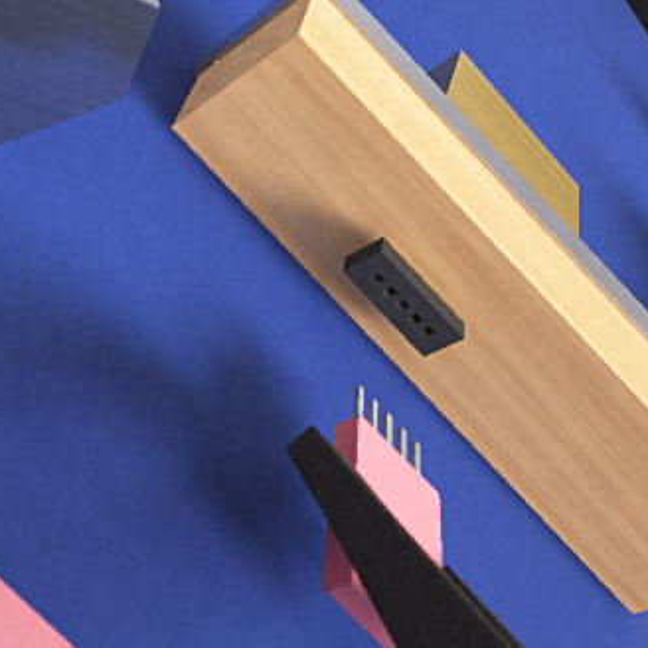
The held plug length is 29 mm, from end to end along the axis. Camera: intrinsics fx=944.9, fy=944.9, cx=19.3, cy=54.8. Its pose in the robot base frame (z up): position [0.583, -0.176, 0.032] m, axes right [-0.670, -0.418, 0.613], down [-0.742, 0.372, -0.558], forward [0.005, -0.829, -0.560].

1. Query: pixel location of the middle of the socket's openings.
(402,305)
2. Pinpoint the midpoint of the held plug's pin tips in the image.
(387,415)
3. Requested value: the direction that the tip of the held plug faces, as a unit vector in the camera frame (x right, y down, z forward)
[0.34, -0.42, 0.84]
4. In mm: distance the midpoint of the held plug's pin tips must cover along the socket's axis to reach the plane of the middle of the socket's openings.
17.7 mm
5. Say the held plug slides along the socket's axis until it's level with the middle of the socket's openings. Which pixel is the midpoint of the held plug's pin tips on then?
(395,324)
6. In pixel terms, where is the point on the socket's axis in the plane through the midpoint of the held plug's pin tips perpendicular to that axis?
(395,395)
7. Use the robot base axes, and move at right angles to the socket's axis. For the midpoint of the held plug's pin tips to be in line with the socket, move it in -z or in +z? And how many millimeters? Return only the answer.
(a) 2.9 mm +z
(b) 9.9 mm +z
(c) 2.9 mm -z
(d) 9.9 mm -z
a
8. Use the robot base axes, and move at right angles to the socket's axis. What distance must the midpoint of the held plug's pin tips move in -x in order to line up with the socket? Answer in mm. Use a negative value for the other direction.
-2.1
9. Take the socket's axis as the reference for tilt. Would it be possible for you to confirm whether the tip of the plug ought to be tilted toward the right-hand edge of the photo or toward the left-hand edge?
It ought to be tilted toward the right-hand edge.
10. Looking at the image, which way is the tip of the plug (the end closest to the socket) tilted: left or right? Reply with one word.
left
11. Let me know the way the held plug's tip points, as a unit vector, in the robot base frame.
[0.09, -1.00, -0.03]
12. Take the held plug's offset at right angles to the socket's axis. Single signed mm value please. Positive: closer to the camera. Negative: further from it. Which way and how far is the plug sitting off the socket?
-3.5
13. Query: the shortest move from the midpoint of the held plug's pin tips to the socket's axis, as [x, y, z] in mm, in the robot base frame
[2.1, 0.1, 2.9]
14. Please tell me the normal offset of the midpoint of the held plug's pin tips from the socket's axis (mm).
3.5
